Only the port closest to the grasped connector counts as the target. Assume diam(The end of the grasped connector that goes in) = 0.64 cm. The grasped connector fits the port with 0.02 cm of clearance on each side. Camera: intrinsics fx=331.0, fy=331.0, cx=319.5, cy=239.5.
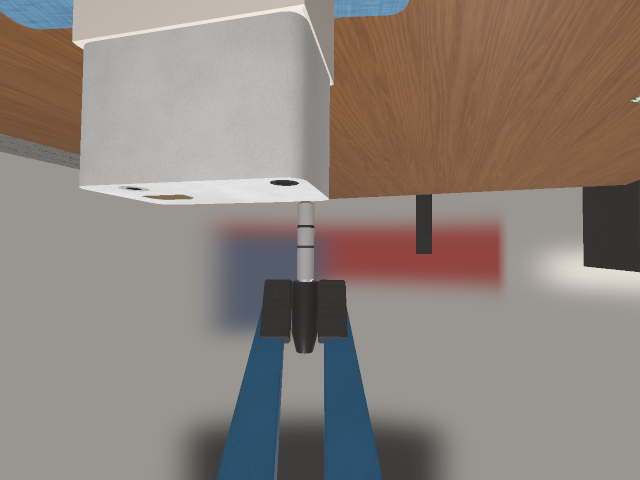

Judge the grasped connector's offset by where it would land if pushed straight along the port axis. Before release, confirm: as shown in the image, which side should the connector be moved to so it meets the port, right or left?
Left
